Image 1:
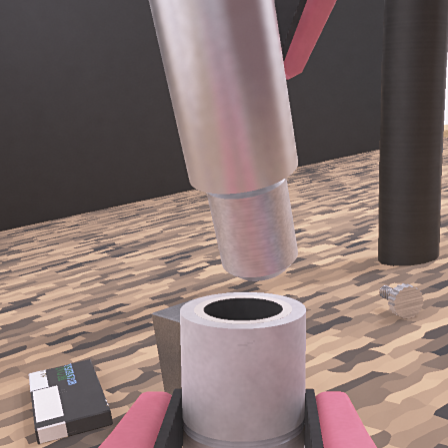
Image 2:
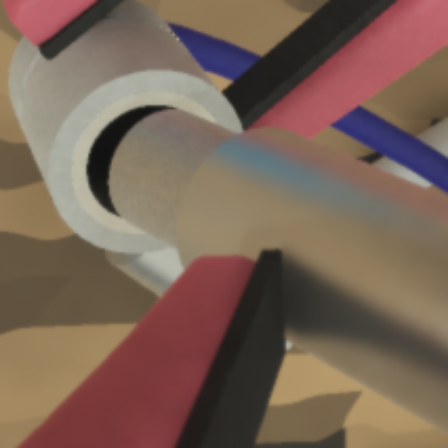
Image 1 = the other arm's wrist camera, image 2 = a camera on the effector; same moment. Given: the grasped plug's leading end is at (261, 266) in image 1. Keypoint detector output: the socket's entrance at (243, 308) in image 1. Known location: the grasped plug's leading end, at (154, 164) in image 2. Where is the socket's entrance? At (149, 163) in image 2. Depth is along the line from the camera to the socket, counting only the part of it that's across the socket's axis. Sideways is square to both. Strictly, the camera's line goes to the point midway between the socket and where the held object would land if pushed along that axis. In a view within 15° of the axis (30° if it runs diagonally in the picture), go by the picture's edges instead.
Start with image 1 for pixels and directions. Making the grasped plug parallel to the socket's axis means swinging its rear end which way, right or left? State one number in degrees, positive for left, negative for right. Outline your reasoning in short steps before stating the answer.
Leading end at (261, 266)
30 mm back along its center line: (219, 40)
If it were straight, that would be at (261, 32)
The difference has a component of 40.7 px left
At about 8.42 px/mm, that's 40.7 / 8.42 = 4.8 mm
Its rear end leans asin(4.8 / 30) = 9° that way, so its leading end points right
So: -9
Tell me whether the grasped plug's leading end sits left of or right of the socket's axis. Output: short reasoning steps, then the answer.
Leading end at (261, 266), socket at (243, 308)
Gap along the axis ≈ 6.0 mm
Pushed straight in, it lands at (261, 310)
Its miss has a component of 18.6 px right
Scale that way ≈ 7.45 px/mm
Offset = 18.6 / 7.45 = 2.5 mm
So: right
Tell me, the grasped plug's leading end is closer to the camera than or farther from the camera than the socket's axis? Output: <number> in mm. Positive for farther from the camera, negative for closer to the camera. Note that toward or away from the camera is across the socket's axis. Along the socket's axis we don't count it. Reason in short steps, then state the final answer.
Image 1: leading end at (261, 266), socket at (243, 308)
Image 2: leading end at (154, 164), socket at (149, 163)
Let g be the gap along the axis, d the offset away from image 1's camera, and s the offset to the right in image 1
s ≈ 2.5 mm
In image 1 it looks 5.5 mm out along the axis: 0.96 g + 0.29 d = 5.5
In image 2 it looks 0.2 mm across the axis (right is positive): -0.97 d - 0.23 s = 0.2
Solving: g = 6.0 mm, d = -0.8 mm
So: -0.8
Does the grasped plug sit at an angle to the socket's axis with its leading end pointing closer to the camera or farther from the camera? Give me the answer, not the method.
farther
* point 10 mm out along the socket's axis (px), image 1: (242, 236)
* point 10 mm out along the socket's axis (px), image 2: (177, 210)
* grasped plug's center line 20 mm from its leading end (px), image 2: (301, 237)
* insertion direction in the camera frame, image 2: [-0.43, -0.27, 0.86]
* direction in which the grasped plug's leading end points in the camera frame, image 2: [-0.70, -0.18, 0.69]
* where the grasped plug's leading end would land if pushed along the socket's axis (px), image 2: (138, 138)
